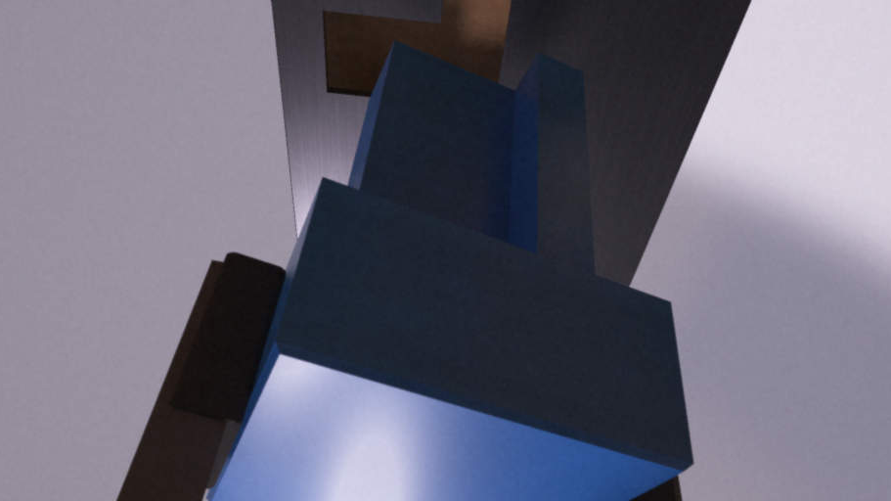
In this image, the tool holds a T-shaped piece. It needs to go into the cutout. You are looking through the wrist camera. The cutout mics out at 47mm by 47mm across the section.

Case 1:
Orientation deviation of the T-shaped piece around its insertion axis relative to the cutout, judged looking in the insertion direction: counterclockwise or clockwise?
clockwise
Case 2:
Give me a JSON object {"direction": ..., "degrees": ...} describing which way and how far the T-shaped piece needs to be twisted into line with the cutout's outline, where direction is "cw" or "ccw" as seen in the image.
{"direction": "ccw", "degrees": 19}
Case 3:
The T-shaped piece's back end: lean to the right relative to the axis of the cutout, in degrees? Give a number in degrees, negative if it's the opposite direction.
-1
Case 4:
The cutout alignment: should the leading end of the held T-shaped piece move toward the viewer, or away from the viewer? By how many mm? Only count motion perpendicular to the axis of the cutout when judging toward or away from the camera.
Away, 4.5 mm
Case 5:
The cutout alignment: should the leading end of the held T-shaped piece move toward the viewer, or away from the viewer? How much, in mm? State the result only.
Away, 4.5 mm
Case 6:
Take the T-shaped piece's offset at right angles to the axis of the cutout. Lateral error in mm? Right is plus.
13.9 mm
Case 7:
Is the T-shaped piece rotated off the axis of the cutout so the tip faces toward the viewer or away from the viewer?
Toward
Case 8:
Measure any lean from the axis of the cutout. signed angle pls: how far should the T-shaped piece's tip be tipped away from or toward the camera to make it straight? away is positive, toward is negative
+3°
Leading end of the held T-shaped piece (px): (462, 104)
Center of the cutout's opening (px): (412, 63)
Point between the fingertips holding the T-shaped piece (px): (434, 361)
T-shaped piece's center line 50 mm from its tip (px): (443, 263)
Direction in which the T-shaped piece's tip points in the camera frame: [0.10, -0.78, 0.62]
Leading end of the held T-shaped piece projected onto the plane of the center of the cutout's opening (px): (466, 55)
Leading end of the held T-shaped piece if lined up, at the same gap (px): (403, 111)
